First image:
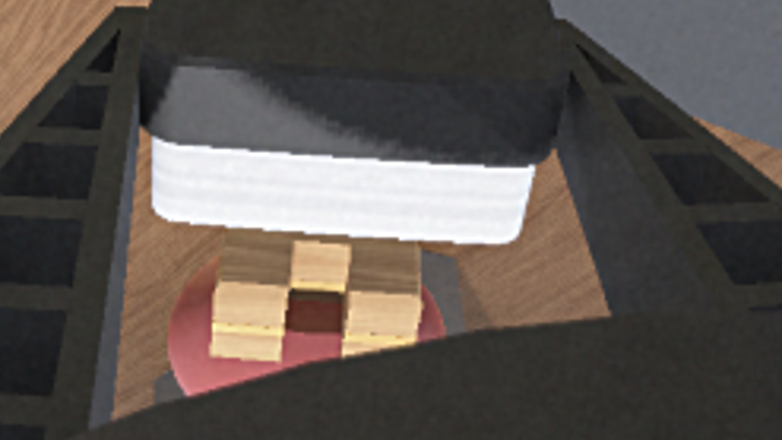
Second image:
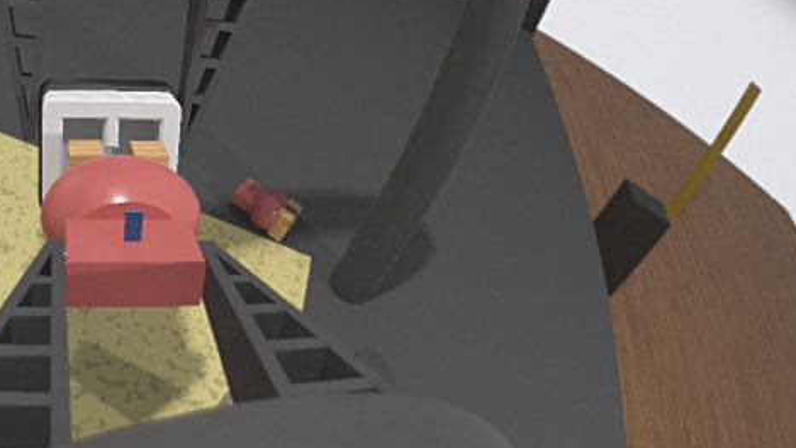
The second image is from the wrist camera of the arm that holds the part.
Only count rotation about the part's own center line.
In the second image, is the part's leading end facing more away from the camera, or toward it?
away
